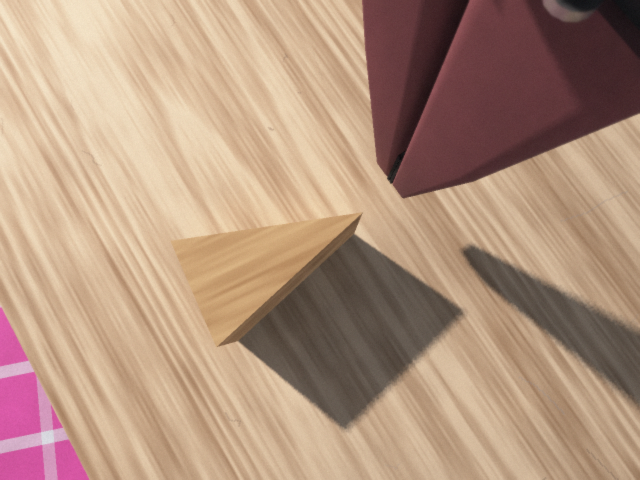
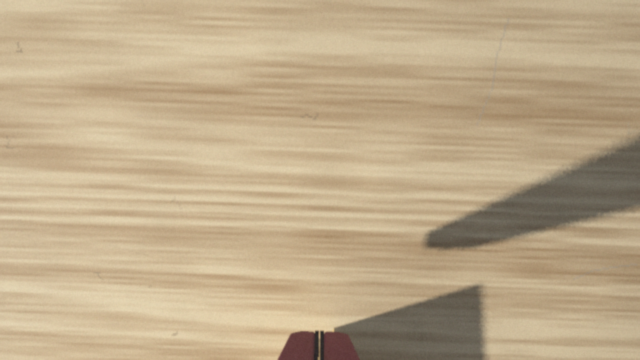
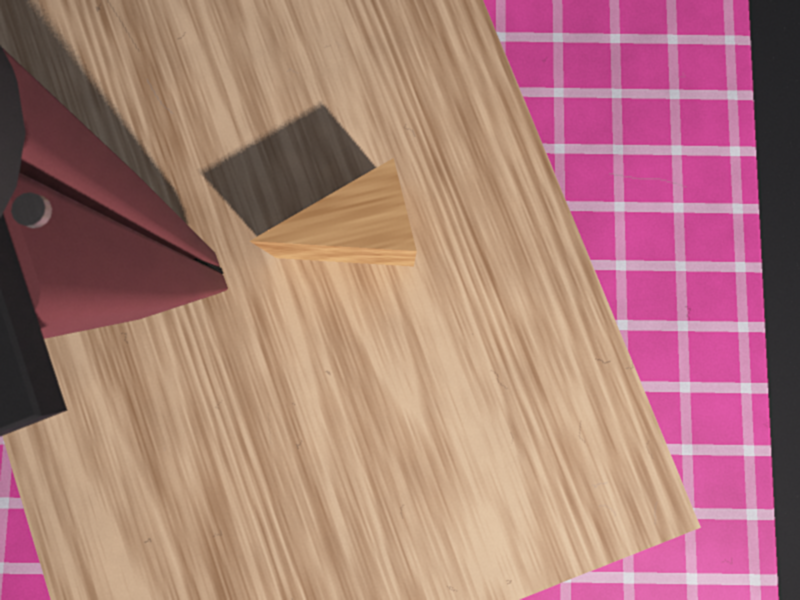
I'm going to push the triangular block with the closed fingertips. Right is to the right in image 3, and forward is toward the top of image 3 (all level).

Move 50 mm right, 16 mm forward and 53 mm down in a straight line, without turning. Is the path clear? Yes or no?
No
